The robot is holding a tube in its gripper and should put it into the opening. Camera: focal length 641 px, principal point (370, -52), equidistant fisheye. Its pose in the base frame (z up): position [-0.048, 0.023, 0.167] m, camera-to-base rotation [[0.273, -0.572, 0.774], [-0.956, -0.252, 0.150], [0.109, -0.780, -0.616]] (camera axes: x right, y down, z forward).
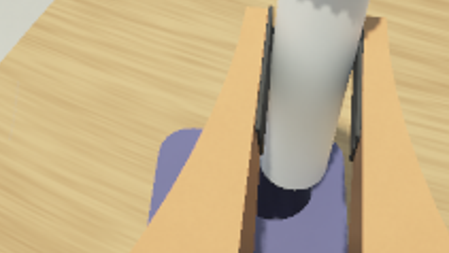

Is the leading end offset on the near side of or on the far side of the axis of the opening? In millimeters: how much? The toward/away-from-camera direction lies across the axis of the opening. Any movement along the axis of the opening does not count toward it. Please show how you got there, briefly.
Leading end at (293, 163), opening at (274, 186)
Gap along the axis ≈ 3.8 mm
Pushed straight in, it lands at (292, 171)
Its miss has a component of 16.2 px to the far side
Scale that way ≈ 3.44 px/mm
Offset = 16.2 / 3.44 = 4.7 mm
Answer: 4.7 mm to the far side
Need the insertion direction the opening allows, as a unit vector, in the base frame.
[0.00, 0.00, -1.00]
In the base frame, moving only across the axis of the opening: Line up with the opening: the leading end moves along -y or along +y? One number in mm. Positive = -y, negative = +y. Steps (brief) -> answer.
Move right ≈ -4.5 mm, along [0.34, -0.94, 0.00]
Move to the far side ≈ -4.7 mm, along [0.94, 0.34, 0.00]
y: -4.5 × -0.94 + -4.7 × 0.34 = 2.6 mm
Answer: -2.6
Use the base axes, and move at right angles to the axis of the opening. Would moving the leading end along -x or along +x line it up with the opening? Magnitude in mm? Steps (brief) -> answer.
Move right ≈ -4.5 mm, along [0.34, -0.94, 0.00]
Move to the far side ≈ -4.7 mm, along [0.94, 0.34, 0.00]
x: -4.5 × 0.34 + -4.7 × 0.94 = -5.9 mm
Answer: 5.9 mm -x
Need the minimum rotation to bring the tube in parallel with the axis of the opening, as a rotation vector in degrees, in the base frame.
[-4, -1, 0]
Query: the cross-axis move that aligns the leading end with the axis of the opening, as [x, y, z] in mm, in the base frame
[-6.0, 2.6, 0.0]
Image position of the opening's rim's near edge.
(273, 220)
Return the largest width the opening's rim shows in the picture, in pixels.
76
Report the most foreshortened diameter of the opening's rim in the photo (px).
64
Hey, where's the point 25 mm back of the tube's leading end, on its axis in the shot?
(304, 102)
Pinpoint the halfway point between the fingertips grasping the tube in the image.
(315, 28)
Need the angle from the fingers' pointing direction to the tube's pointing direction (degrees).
106
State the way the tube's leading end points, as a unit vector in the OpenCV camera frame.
[-0.19, 0.77, 0.61]
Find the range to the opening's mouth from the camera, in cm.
15.9 cm
